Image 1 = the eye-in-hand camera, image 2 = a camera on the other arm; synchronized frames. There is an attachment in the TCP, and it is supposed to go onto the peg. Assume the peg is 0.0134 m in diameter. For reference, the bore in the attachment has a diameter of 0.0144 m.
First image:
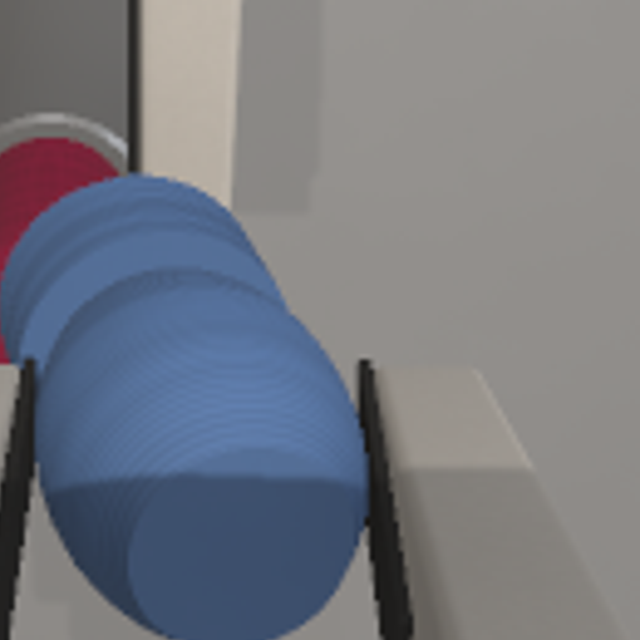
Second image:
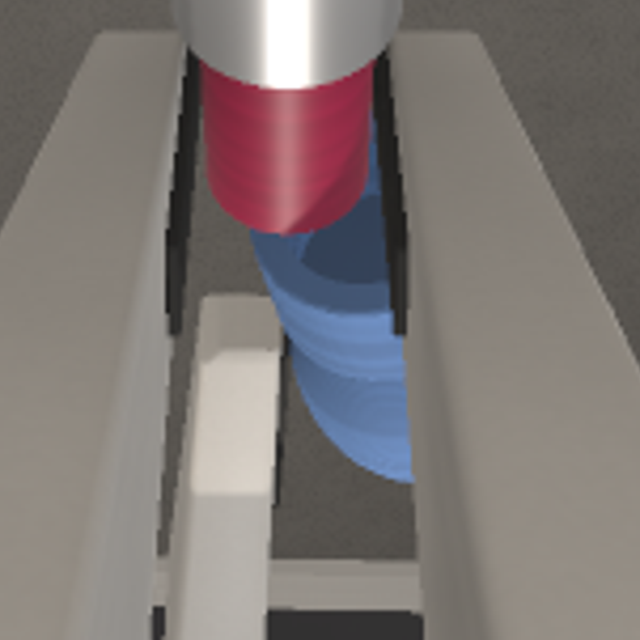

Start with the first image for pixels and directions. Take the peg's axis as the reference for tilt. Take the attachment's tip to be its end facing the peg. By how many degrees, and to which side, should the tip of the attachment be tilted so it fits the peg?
11° to the right
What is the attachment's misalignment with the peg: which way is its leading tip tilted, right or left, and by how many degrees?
Left, 11 degrees
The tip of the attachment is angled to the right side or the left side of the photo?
It is angled to the left side.
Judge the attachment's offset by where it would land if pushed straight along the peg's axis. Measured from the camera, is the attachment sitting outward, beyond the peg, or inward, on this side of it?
Inward
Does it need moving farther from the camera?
Yes.
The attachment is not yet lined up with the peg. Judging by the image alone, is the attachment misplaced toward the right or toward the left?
Toward the right
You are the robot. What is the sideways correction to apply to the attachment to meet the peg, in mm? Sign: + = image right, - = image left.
-6 mm
